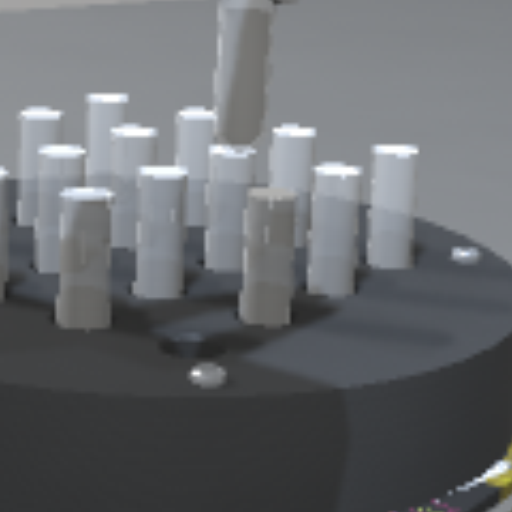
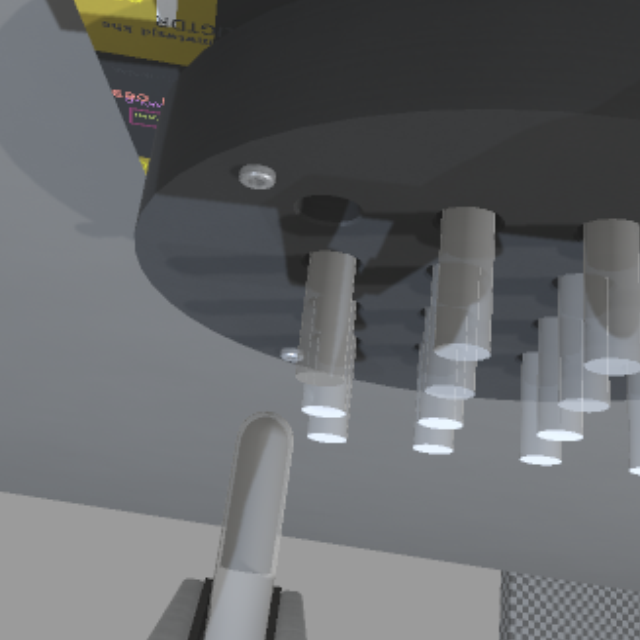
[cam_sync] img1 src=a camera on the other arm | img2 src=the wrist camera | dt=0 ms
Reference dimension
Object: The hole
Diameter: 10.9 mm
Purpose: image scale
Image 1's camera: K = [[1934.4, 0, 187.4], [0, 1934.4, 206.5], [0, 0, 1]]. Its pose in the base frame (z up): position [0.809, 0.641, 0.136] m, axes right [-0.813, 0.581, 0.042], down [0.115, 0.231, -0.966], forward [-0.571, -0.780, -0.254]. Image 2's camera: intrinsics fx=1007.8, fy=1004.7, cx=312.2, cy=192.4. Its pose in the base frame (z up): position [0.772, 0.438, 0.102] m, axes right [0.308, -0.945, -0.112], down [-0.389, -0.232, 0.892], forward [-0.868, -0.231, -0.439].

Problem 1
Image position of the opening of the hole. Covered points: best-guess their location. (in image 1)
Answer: (193, 347)

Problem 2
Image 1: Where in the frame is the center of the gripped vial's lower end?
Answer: (238, 151)

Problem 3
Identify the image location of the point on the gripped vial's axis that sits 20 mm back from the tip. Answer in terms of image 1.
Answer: (246, 29)

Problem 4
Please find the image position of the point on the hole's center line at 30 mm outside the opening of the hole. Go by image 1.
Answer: (201, 172)

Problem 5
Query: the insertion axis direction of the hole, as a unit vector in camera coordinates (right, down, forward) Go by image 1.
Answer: [-0.04, 0.97, 0.25]

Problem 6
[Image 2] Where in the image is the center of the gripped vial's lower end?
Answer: (269, 412)

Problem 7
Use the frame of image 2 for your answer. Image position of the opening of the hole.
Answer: (329, 211)

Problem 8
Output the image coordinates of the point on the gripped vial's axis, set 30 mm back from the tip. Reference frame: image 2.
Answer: (237, 623)

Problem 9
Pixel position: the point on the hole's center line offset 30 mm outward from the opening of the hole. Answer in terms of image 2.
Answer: (308, 387)

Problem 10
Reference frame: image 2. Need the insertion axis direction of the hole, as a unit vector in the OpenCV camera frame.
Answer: [0.11, -0.89, 0.44]

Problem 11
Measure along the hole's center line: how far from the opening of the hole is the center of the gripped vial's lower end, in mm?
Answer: 33.9 mm

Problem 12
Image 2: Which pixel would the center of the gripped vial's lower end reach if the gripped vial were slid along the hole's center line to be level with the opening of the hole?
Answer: (295, 213)

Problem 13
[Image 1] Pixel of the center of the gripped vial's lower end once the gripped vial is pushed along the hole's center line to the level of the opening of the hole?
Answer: (228, 351)

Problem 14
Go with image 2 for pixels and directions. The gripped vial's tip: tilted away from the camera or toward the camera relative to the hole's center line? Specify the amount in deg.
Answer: 0°

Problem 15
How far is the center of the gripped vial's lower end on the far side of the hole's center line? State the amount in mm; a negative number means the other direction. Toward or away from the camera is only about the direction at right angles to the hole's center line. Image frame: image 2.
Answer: +2.6

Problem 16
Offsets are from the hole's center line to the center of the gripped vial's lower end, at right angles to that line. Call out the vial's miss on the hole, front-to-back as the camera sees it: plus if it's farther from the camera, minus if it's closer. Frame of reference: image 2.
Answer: +2.6 mm

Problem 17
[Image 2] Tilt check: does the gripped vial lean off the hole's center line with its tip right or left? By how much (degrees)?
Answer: right, 1°

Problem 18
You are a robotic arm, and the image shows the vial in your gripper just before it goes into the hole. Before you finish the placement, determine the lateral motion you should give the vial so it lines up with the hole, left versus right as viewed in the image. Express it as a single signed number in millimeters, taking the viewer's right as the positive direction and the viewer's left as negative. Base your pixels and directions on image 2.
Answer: +5.5 mm
